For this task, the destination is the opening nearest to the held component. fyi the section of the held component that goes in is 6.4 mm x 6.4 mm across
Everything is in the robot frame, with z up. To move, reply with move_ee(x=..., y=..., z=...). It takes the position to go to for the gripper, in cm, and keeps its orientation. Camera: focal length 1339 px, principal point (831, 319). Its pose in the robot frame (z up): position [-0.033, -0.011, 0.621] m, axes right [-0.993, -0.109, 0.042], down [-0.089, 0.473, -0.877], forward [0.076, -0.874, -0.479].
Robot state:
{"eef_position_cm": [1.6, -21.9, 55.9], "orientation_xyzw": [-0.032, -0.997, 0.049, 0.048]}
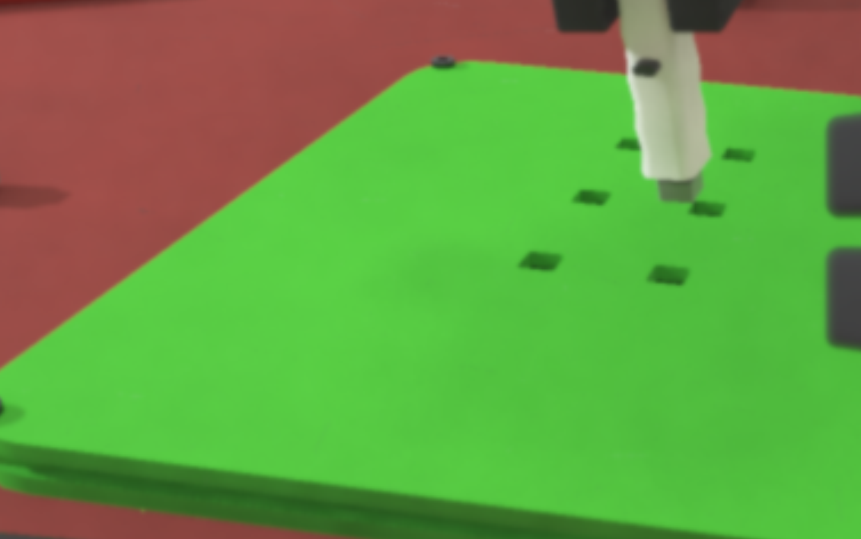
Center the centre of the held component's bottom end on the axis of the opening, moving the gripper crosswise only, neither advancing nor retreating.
move_ee(x=1.9, y=-22.0, z=55.9)
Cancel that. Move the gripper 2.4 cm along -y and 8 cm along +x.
move_ee(x=9.6, y=-24.3, z=55.9)
